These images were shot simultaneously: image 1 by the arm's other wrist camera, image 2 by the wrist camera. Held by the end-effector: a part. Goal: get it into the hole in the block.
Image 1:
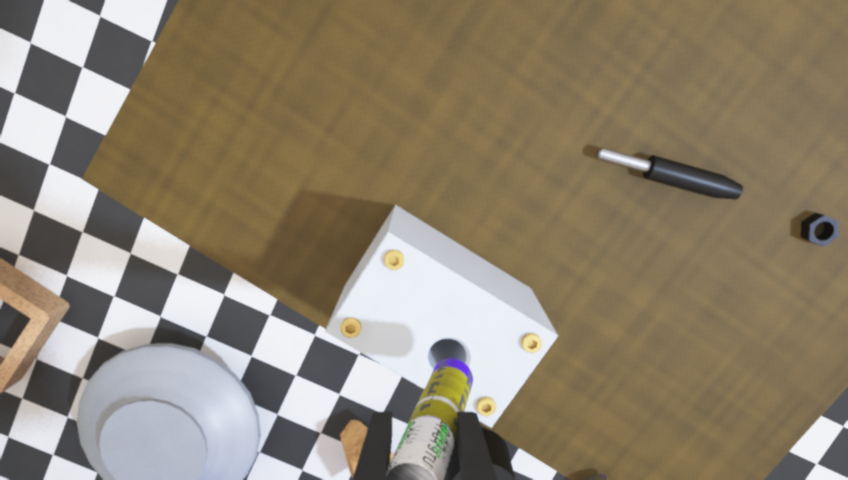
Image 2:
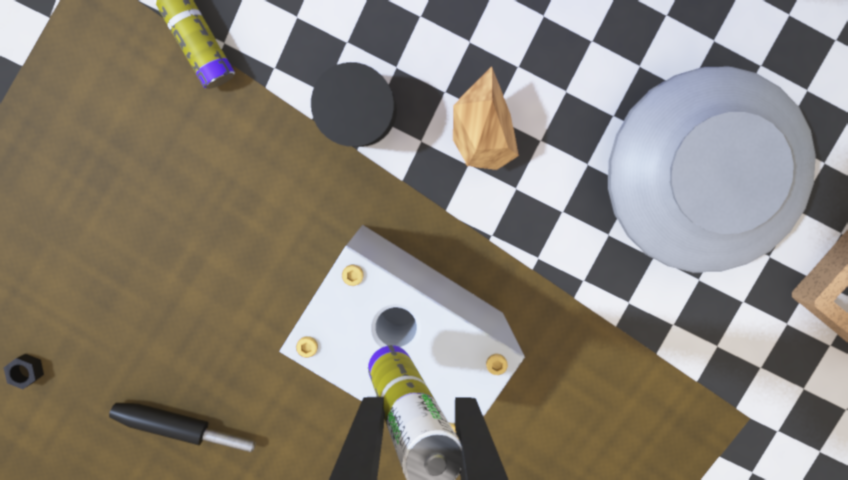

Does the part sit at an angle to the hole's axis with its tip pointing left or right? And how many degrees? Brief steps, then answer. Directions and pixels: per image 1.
Tip at (452, 377)
30 mm back along its center line: (427, 443)
If it were straight, that would be at (459, 445)
The difference has a component of 32.3 px left
At about 4.94 px/mm, that's 32.3 / 4.94 = 6.5 mm
Its rear end leans asin(6.5 / 30) = 13° that way, so its tip points right
Final answer: 13° right

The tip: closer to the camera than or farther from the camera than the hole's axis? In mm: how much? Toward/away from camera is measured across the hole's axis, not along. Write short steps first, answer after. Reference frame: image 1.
Image 1: tip at (452, 377), hole at (447, 358)
Image 2: tip at (389, 366), hole at (396, 328)
Let g be the gap along the axis, d the offset away from image 1's camera, and s the offset to the right in image 1
s ≈ 1.0 mm
In image 1 it looks 4.8 mm out along the axis: 0.42 g + 0.91 d - 0.01 s = 4.8
In image 2 it looks 8.8 mm out along the axis: 0.3 g - 0.93 d + 0.22 s = 8.8
Solving: g = 18.5 mm, d = -3.3 mm
Final answer: 3.3 mm closer

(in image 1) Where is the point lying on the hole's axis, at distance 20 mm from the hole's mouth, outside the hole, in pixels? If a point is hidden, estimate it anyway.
(450, 392)

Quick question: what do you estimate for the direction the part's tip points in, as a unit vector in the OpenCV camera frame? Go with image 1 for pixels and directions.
[0.22, -0.22, 0.95]

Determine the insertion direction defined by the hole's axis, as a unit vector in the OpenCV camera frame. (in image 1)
[0.00, -0.22, 0.98]

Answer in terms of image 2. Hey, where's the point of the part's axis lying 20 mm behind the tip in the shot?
(406, 401)

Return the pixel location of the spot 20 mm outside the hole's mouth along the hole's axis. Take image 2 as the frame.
(392, 354)

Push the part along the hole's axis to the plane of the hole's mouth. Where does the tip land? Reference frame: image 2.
(393, 340)

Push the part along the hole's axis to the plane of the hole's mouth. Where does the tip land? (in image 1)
(449, 347)

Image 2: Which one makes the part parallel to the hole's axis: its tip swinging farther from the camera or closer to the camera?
closer

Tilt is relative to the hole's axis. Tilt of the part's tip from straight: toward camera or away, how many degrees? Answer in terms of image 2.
Away, 2°

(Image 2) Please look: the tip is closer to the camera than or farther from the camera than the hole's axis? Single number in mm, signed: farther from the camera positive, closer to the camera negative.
+3.4

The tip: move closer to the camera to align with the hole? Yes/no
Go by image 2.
yes
